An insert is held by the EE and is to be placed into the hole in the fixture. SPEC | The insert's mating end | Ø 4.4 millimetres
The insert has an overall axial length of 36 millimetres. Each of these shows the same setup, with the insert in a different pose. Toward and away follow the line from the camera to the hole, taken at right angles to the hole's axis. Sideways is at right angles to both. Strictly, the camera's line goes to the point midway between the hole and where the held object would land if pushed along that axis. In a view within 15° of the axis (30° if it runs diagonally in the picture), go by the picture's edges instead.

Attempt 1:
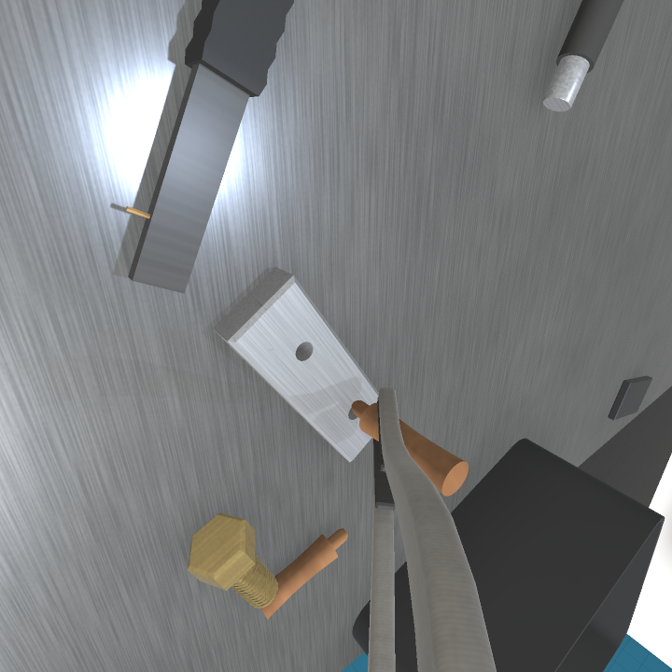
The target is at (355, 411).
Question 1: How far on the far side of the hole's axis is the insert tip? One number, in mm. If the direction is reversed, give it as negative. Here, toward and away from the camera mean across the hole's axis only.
-2

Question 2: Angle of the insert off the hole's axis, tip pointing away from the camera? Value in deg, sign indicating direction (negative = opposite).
0.0

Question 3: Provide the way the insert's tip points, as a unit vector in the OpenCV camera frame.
[-0.60, -0.35, 0.72]

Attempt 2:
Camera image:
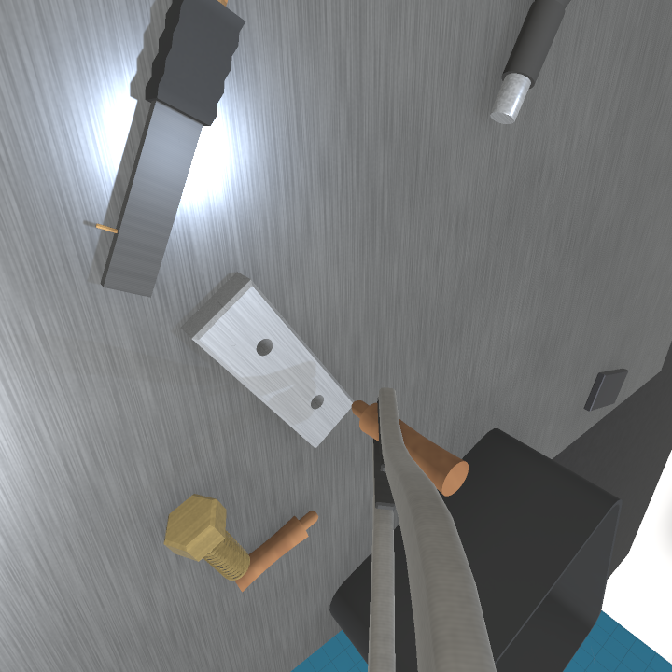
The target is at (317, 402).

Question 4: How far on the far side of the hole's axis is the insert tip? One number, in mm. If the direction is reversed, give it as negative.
-5

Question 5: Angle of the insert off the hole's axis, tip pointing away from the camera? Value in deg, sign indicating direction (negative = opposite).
0.0

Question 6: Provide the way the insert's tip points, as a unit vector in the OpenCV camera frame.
[-0.60, -0.35, 0.72]

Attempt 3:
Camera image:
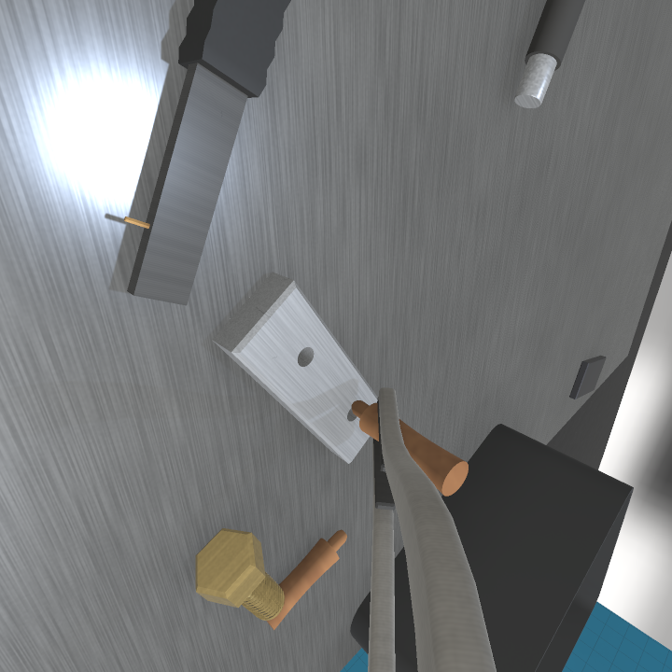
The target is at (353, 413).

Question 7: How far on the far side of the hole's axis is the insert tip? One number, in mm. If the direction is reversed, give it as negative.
-2

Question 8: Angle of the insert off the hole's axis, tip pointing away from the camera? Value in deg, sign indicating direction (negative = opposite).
4.7

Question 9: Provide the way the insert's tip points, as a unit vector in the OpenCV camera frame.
[-0.60, -0.35, 0.72]

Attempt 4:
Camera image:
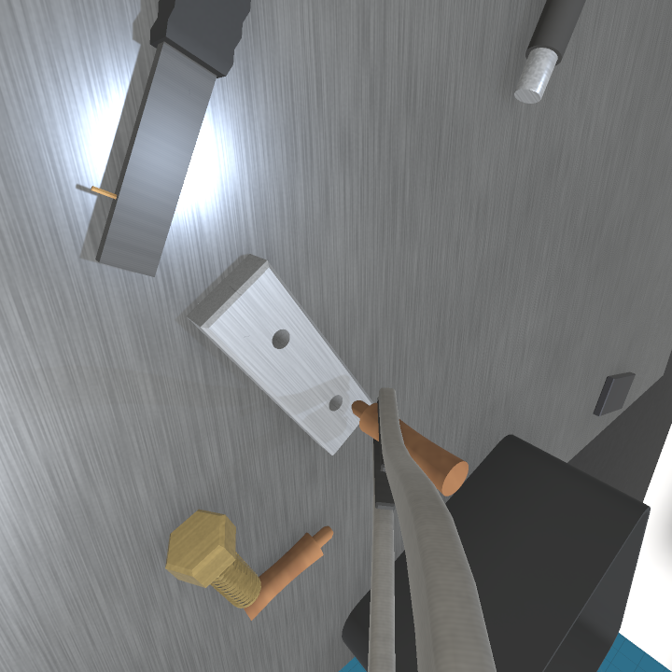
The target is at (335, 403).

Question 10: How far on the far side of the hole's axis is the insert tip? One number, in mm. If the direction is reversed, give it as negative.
3

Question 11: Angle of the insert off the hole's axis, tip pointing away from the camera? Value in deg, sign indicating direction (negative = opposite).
0.1

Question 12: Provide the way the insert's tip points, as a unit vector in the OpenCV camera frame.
[-0.60, -0.35, 0.72]

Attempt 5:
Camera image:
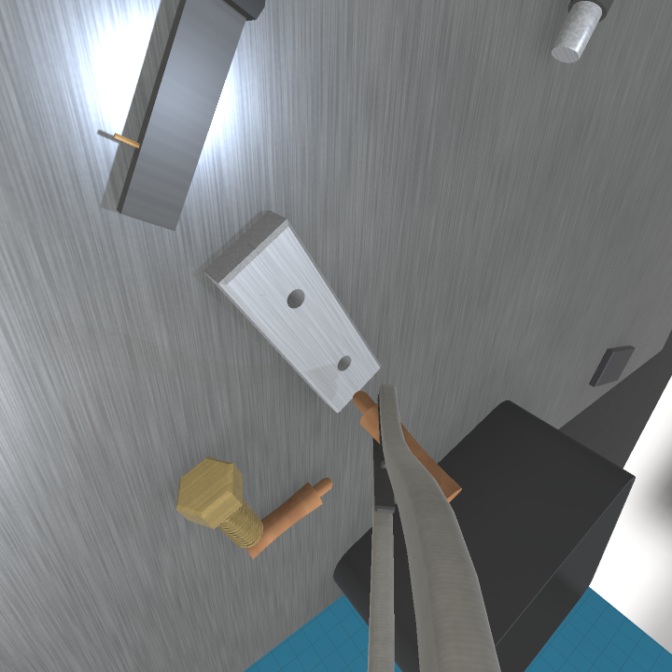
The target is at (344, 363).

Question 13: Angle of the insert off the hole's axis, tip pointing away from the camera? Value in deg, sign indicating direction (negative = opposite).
-12.8

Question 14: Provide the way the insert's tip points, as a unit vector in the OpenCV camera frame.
[-0.58, -0.64, 0.50]

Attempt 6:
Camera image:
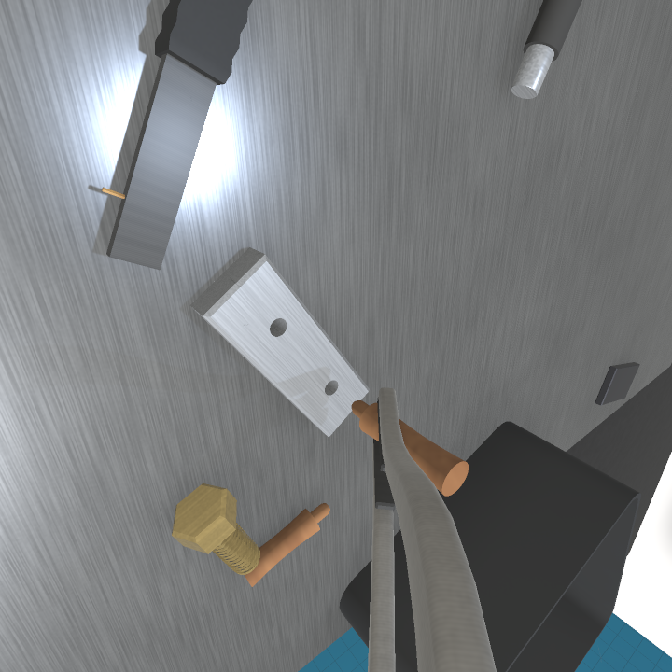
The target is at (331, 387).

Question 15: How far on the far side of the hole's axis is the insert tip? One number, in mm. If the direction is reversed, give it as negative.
0

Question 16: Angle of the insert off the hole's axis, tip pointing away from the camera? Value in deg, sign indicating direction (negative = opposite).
0.0

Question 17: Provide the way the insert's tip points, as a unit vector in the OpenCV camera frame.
[-0.60, -0.35, 0.72]

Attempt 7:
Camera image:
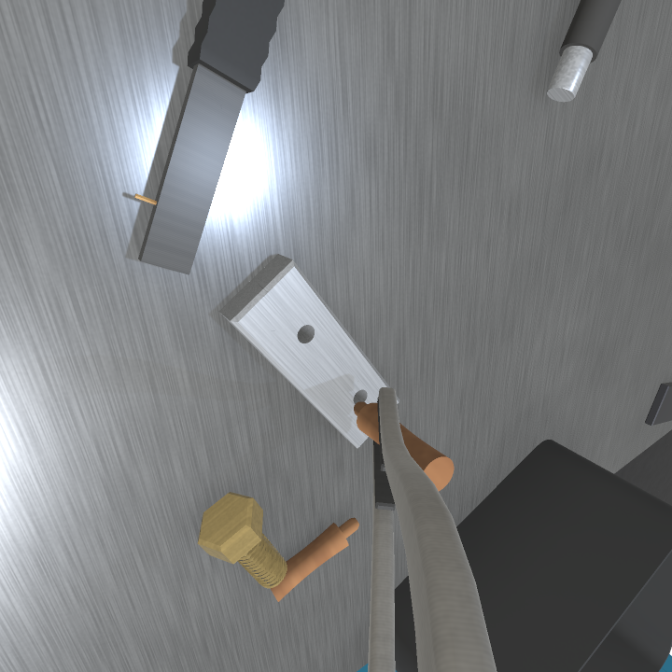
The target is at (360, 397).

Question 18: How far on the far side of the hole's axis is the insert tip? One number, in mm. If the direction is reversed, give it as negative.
-2

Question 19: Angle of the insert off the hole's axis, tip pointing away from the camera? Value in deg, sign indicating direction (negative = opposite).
7.3

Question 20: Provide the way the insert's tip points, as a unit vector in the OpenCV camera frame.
[-0.44, -0.28, 0.86]

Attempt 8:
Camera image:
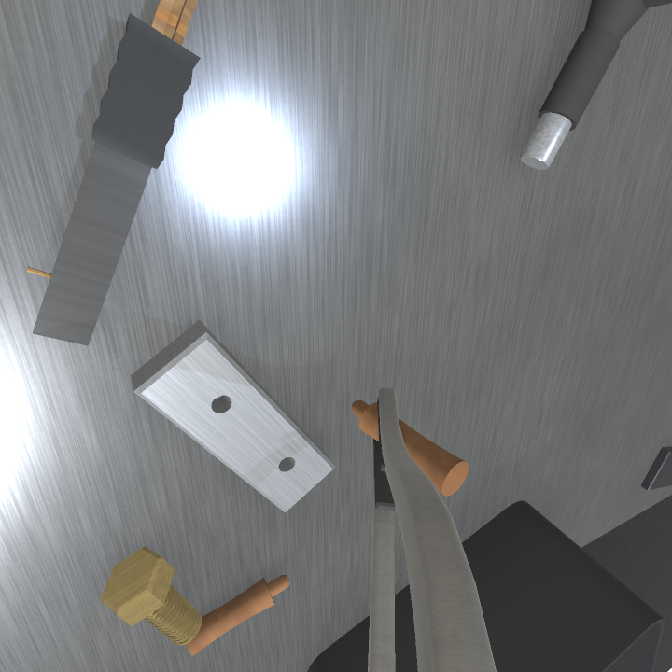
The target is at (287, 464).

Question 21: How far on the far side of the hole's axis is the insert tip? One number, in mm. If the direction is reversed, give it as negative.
-4

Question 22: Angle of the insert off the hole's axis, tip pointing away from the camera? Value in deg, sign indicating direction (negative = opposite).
-5.3

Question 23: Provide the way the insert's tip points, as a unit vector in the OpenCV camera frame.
[-0.60, -0.35, 0.72]
